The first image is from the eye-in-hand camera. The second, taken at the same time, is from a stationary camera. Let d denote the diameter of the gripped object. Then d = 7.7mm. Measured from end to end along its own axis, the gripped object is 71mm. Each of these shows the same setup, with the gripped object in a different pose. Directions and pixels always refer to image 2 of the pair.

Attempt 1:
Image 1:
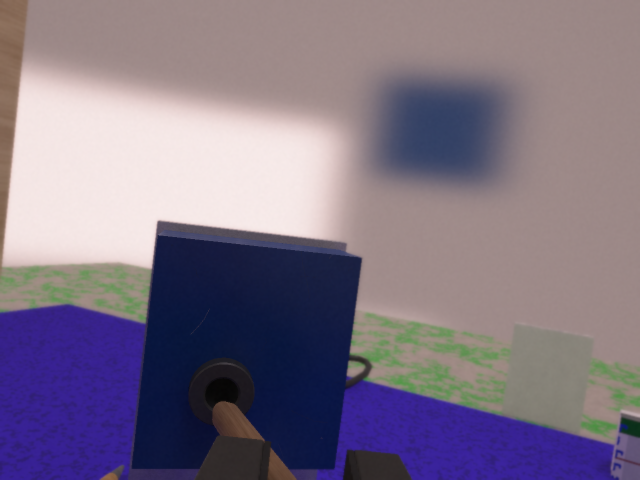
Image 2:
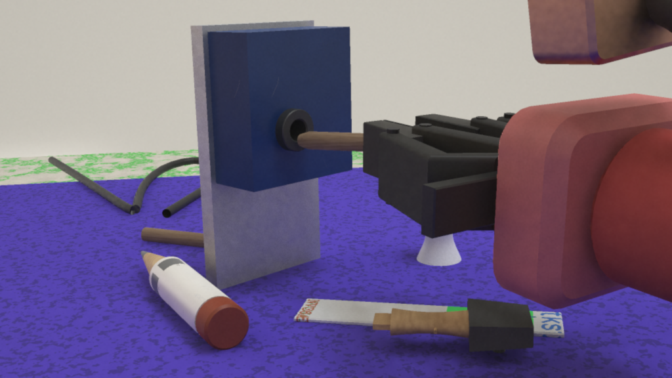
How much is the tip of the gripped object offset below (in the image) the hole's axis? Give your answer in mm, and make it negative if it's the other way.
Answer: 4.0
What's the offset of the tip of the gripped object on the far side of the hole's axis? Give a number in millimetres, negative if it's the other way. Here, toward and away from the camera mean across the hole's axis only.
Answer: 1.4
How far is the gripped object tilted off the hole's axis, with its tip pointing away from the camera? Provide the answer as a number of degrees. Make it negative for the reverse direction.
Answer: -11.5
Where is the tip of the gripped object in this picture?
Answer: (300, 140)
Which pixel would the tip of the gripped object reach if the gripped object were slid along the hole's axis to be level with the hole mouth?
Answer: (299, 139)

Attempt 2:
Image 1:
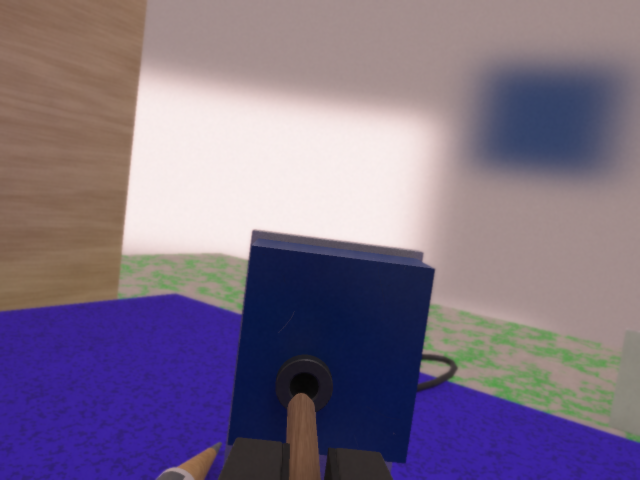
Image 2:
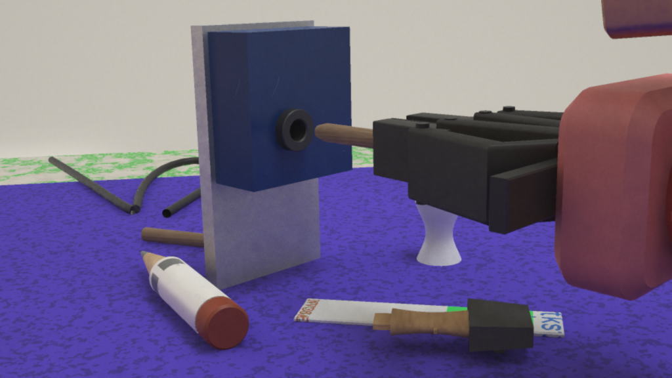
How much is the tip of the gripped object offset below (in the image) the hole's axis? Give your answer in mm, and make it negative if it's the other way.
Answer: -0.9
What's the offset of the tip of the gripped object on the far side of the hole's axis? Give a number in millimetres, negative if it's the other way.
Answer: -1.5
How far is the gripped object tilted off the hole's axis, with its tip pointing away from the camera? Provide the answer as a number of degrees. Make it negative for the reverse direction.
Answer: 0.0
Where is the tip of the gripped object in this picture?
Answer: (319, 131)
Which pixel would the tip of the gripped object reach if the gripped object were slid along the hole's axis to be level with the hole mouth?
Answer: (296, 128)

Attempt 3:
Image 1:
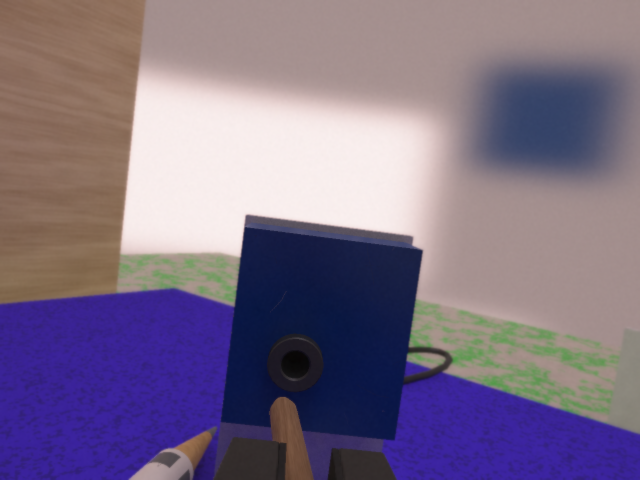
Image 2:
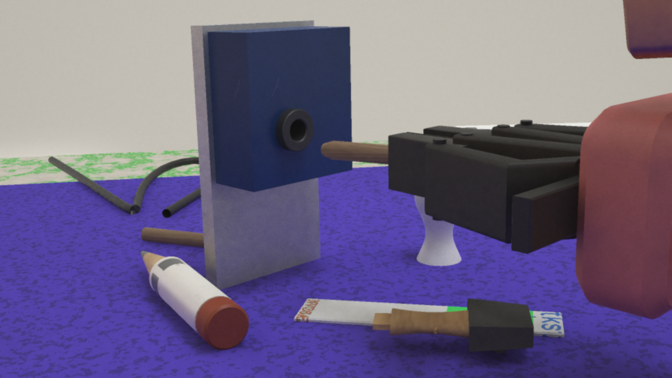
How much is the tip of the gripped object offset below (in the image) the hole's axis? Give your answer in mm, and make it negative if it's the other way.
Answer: 6.3
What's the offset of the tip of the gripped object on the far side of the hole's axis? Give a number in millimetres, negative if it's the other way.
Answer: -1.6
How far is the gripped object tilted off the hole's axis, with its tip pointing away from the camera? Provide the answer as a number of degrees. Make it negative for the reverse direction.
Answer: -4.6
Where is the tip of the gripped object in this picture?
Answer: (324, 149)
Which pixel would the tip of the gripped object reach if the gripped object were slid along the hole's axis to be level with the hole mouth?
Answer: (294, 144)

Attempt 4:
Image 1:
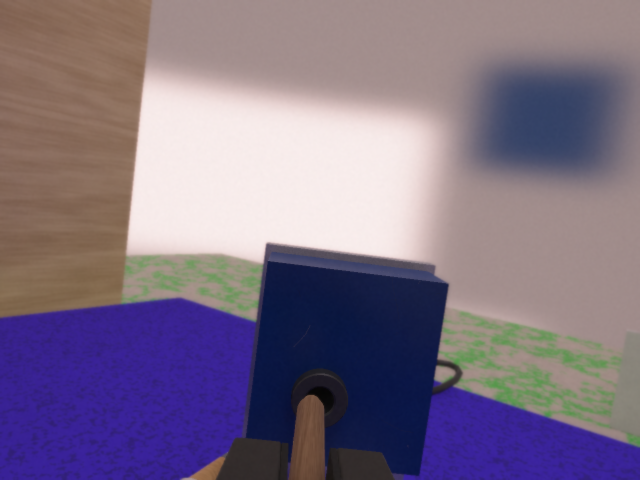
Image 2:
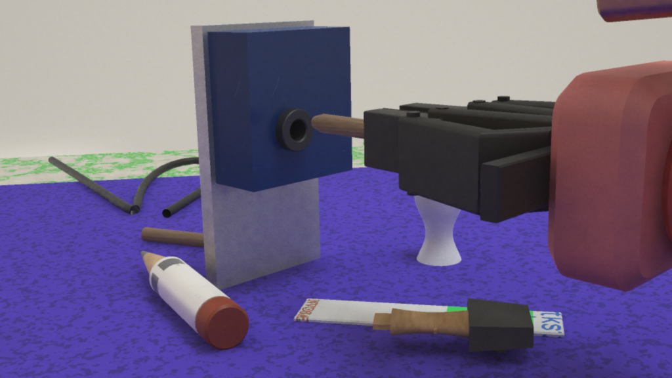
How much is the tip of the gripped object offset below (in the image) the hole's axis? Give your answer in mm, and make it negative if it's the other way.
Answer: -4.5
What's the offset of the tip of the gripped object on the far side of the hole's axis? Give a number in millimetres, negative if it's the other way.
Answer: -5.1
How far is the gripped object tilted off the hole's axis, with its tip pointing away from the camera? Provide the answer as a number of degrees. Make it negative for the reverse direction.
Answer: 2.9
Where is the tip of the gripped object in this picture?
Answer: (316, 122)
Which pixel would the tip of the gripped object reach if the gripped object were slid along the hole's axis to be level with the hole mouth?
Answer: (291, 119)

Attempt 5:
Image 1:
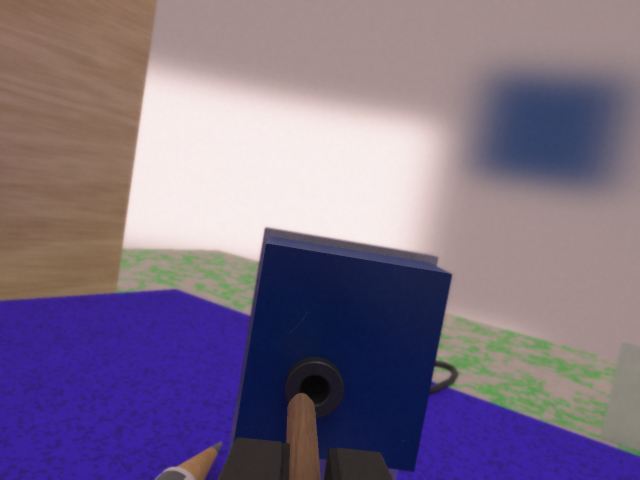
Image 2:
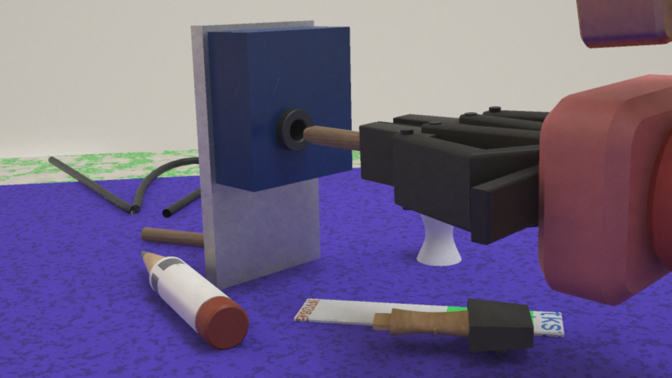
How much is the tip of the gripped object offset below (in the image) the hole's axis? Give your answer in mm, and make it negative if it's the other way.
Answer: 0.8
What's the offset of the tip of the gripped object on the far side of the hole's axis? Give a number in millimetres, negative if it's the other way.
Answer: -4.3
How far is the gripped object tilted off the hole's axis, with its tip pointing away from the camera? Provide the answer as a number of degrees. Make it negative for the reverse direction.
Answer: 0.0
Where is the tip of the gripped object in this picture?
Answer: (307, 133)
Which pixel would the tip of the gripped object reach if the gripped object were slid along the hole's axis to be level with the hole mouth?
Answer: (291, 131)

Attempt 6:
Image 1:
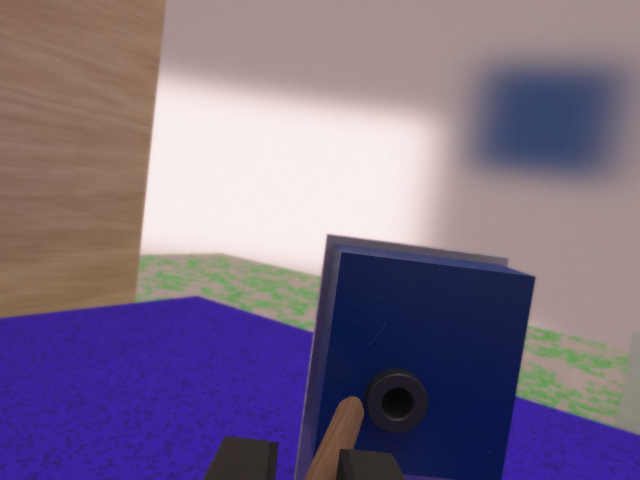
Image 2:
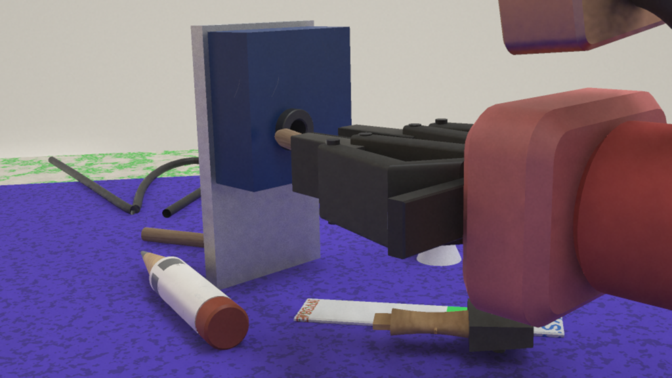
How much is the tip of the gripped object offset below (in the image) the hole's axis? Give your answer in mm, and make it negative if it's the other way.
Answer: 3.4
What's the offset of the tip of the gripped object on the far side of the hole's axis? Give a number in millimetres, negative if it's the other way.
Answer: -13.6
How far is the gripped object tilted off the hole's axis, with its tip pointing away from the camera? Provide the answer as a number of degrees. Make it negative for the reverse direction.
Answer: 14.4
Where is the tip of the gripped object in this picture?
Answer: (280, 135)
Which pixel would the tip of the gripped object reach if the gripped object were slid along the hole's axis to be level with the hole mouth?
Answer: (274, 135)
